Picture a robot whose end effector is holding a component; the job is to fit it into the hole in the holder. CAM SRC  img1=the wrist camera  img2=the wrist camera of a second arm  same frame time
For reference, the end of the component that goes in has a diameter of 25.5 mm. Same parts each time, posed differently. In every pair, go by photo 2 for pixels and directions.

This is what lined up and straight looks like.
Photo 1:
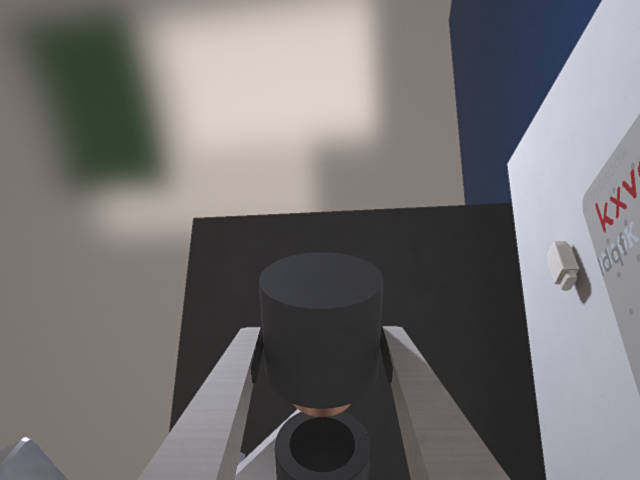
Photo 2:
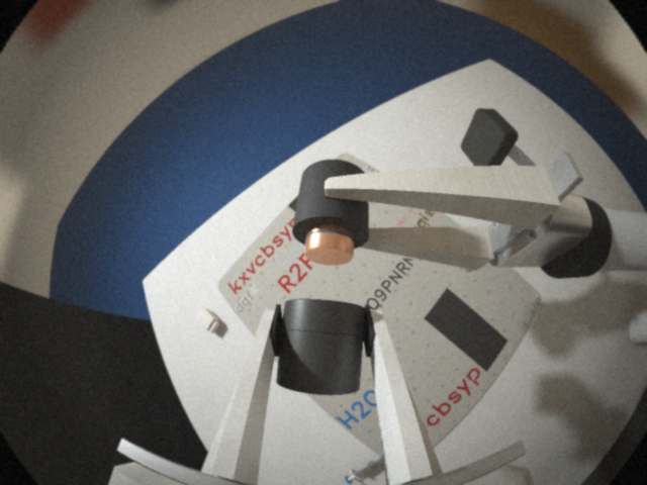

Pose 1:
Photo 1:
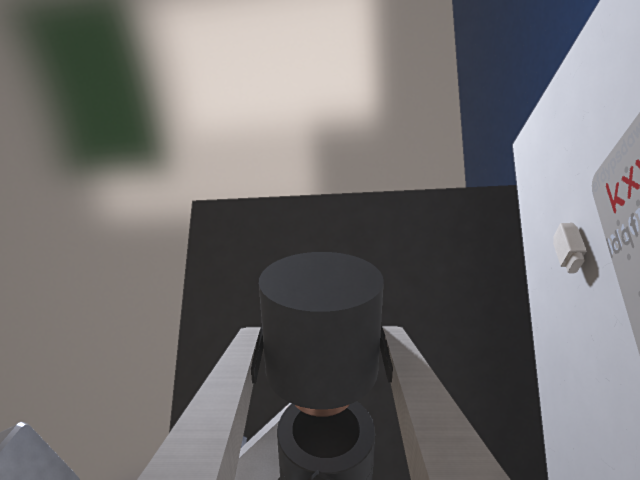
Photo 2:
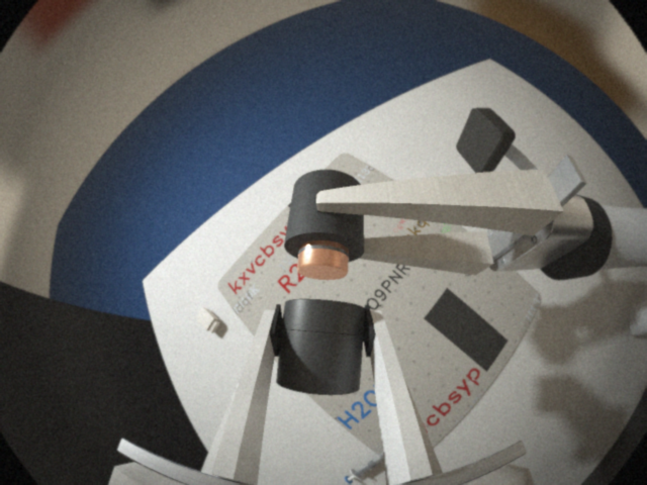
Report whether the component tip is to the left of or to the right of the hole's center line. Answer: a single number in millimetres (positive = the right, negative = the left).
-2.5

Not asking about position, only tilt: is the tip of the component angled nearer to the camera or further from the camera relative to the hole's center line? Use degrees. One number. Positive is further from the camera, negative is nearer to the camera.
0

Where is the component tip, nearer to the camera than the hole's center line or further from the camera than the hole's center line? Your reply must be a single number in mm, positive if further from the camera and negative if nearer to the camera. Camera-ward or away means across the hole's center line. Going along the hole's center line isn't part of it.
-1.3
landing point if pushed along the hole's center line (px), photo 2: (319, 305)
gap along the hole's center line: 16.3 mm
